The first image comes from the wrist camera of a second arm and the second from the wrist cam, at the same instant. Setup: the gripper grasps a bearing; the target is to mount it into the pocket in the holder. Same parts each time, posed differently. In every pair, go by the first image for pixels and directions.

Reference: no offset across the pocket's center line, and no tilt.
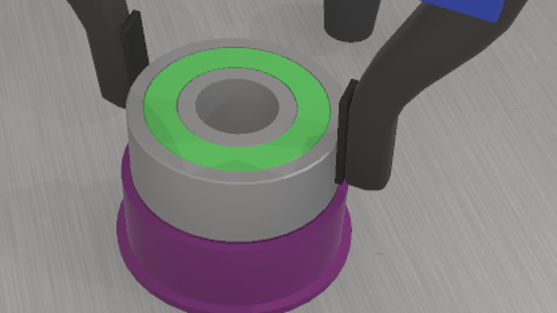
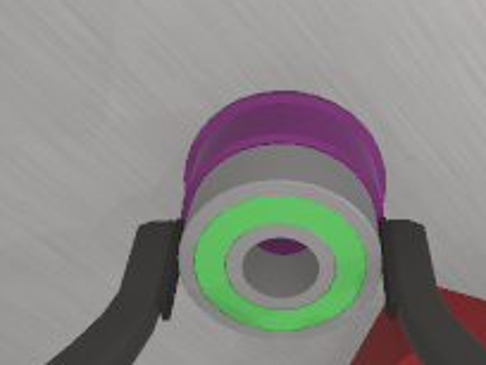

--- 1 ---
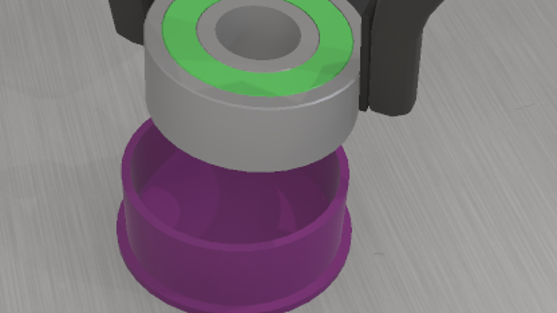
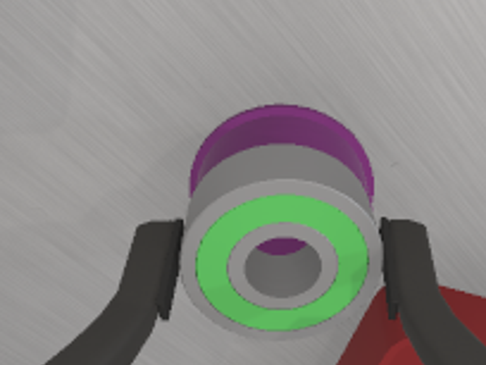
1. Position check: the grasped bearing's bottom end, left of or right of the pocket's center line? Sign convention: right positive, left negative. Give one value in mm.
2.7
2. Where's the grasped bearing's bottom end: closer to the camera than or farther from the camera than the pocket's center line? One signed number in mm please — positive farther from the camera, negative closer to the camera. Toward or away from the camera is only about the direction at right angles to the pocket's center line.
6.8
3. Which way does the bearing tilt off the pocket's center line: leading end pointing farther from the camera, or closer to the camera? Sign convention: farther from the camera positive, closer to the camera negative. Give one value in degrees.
1
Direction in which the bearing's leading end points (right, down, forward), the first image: [-0.09, 0.56, 0.82]
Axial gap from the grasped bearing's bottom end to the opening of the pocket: 10.7 mm

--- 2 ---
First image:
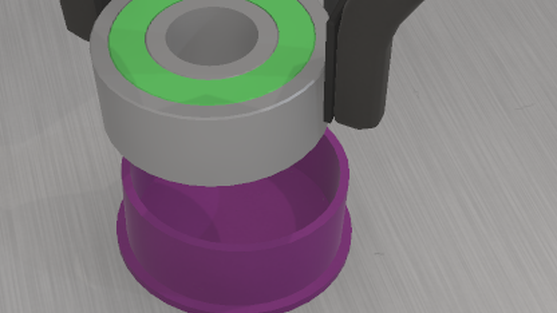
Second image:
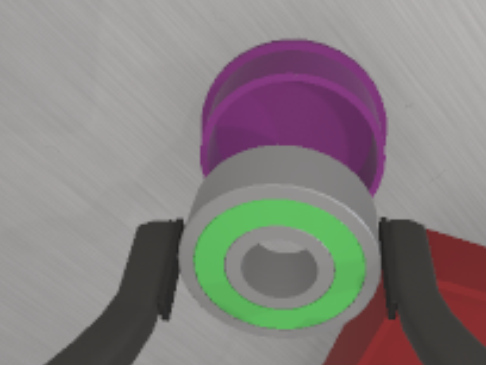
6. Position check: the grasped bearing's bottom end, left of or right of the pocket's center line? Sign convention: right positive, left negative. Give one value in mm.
-3.5
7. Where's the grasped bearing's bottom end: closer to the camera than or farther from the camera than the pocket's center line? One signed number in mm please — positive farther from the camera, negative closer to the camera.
-4.2
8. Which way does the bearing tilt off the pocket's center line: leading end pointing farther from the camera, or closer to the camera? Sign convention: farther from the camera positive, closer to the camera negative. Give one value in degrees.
1
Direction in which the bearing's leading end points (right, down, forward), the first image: [0.00, 0.56, 0.83]
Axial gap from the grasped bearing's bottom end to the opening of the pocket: 17.7 mm

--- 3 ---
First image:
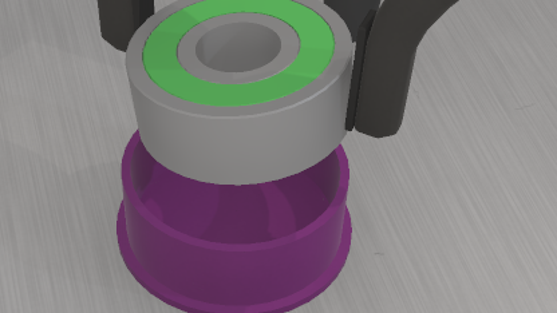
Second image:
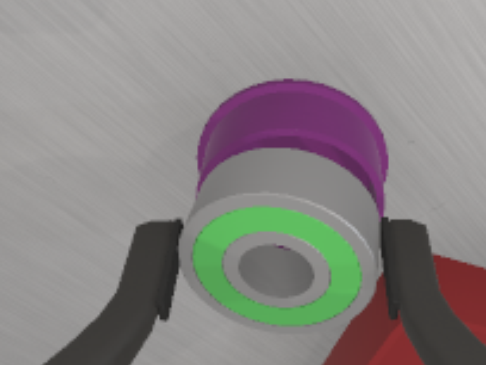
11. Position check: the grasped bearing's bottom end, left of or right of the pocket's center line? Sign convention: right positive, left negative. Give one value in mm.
1.4
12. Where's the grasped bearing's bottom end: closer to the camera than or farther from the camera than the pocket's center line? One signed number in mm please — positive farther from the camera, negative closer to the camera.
3.6
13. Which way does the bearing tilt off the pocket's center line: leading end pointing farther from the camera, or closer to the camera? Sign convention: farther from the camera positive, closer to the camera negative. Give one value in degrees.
-3
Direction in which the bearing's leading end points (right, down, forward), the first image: [0.06, 0.62, 0.78]
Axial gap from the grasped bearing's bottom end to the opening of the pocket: 9.4 mm

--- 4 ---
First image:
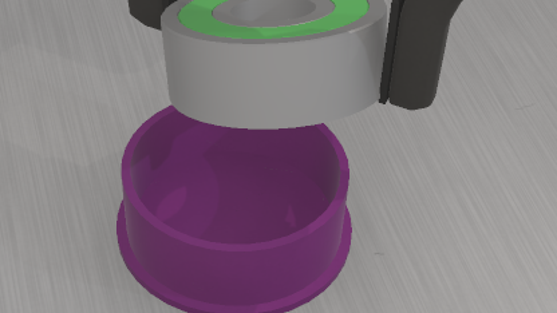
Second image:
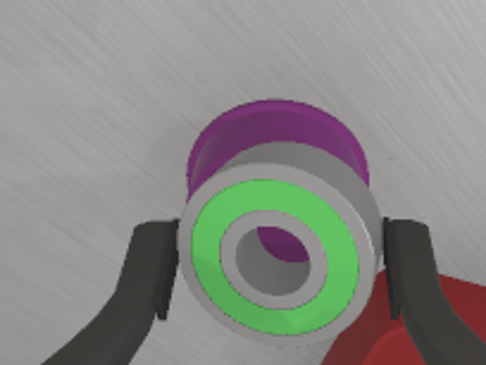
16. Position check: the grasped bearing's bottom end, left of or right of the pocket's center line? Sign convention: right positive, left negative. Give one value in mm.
6.9
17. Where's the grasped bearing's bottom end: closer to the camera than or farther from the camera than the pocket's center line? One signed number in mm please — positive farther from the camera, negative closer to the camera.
6.2
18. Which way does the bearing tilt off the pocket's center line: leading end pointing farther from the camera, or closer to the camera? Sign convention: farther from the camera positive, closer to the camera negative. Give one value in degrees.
-19
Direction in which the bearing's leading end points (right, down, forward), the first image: [0.05, 0.81, 0.58]
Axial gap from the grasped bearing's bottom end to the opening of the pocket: 13.4 mm
